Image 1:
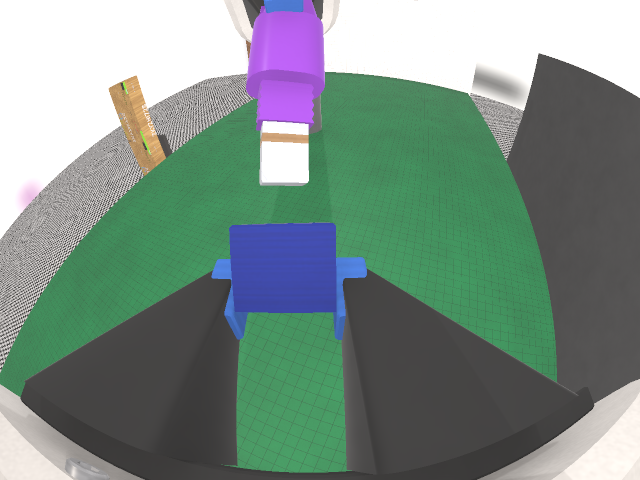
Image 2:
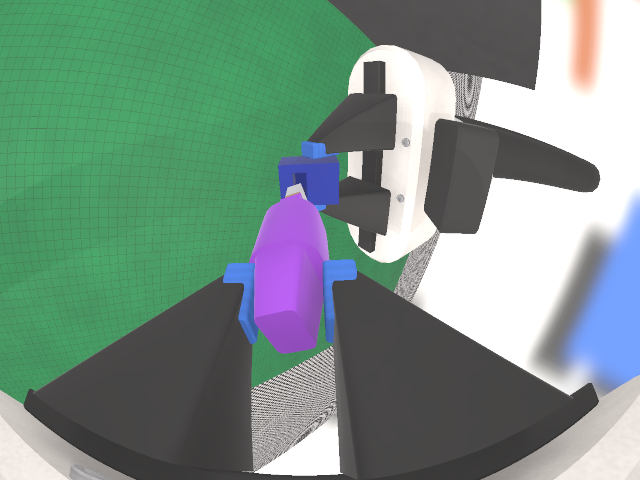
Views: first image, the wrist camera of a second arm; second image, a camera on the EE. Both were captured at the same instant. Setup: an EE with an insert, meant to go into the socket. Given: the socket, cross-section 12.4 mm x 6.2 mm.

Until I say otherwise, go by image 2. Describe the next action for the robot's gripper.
Turn the insert 17.0° clockwise, as seen from its tail end. Move the insert 1.5 mm toward the camera. Then push it straight in.
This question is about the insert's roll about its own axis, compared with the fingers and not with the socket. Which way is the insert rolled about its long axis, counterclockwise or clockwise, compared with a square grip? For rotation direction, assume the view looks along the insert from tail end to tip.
Counterclockwise
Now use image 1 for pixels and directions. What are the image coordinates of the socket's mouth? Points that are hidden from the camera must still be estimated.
(289, 223)
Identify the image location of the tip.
(283, 184)
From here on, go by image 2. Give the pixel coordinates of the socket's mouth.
(299, 186)
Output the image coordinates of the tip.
(299, 197)
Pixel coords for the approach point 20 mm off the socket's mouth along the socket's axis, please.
(297, 203)
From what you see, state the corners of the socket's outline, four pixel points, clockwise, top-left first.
(292, 173), (305, 173), (307, 198), (294, 198)
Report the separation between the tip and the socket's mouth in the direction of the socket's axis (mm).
10.3
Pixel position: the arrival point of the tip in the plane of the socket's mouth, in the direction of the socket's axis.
(300, 189)
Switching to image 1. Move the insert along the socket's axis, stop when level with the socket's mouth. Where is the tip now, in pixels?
(284, 223)
